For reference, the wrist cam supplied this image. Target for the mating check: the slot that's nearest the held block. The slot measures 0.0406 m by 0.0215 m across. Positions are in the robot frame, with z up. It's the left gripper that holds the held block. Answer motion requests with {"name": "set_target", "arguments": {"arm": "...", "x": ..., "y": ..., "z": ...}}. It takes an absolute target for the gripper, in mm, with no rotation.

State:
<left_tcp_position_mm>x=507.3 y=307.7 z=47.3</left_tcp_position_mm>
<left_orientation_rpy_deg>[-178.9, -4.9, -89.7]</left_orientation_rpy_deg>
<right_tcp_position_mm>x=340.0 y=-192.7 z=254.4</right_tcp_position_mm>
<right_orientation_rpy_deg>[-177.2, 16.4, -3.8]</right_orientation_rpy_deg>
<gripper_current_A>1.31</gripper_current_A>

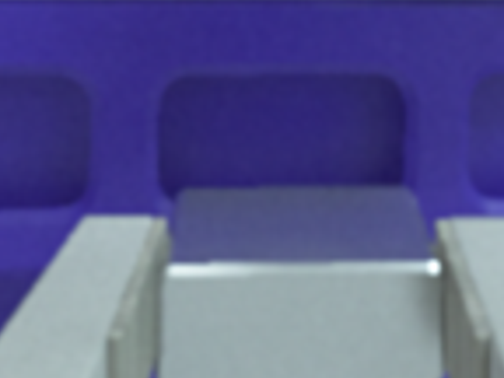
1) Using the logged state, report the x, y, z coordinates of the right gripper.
x=340.0 y=-192.7 z=254.4
